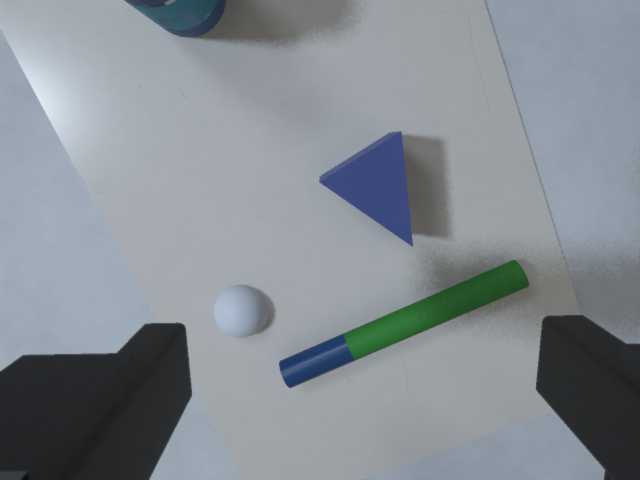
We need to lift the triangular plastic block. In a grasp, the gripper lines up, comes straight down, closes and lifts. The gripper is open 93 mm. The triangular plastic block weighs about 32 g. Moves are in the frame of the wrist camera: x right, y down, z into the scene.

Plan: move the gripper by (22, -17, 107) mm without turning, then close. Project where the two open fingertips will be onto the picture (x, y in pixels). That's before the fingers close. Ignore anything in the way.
(295, 269) and (476, 265)

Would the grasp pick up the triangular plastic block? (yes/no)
no

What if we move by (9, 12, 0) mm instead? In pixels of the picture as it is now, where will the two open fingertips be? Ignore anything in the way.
(224, 403) and (570, 397)

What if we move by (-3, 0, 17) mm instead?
(198, 344) and (500, 338)
